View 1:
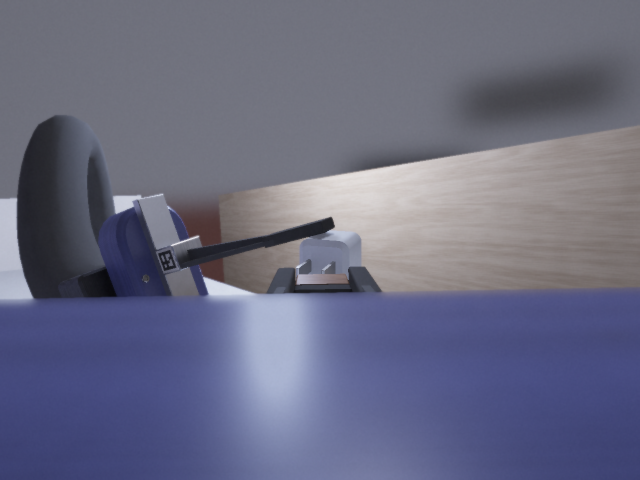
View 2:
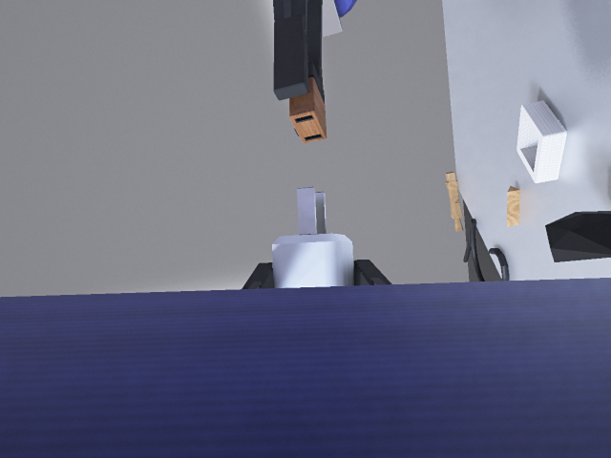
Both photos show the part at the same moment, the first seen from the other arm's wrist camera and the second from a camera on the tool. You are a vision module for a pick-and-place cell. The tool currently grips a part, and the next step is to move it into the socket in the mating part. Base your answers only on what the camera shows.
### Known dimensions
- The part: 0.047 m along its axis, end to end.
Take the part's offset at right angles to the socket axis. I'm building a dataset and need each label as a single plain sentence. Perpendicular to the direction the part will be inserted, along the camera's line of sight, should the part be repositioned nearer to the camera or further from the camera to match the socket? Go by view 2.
It should be repositioned further from the camera.

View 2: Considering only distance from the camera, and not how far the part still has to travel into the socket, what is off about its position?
It is too close to the camera

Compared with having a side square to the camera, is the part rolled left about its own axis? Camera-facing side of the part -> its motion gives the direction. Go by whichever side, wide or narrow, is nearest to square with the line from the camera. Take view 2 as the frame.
yes

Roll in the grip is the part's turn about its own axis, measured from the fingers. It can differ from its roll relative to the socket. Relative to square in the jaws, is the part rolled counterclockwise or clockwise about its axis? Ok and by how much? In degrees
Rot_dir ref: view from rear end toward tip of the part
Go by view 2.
counterclockwise, 18 degrees

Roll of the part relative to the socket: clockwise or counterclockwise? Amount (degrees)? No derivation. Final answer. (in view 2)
counterclockwise, 2 degrees

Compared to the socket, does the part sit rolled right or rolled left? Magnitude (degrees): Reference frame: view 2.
left, 2 degrees

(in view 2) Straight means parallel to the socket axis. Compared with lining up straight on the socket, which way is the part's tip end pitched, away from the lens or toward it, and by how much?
Toward the lens, 21°

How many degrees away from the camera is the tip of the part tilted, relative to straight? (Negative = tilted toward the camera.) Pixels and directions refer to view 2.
-21°
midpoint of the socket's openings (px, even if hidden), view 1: (321, 287)
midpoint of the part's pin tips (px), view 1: (309, 275)
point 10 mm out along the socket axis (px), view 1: (321, 282)
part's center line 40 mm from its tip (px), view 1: (336, 255)
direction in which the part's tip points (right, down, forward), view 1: [-0.34, 0.20, -0.92]
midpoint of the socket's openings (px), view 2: (308, 128)
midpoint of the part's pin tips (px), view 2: (311, 189)
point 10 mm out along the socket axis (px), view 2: (309, 148)
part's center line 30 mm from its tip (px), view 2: (314, 270)
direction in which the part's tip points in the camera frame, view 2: [-0.04, -1.00, 0.06]
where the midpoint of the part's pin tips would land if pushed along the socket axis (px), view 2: (308, 120)
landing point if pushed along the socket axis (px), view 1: (308, 292)

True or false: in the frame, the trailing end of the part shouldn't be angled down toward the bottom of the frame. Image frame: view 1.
False

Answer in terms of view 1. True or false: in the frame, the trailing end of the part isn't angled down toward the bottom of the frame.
True

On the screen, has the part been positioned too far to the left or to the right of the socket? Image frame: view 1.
It has been positioned too far to the left.

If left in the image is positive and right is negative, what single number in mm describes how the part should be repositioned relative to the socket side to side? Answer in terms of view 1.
-5.0 mm
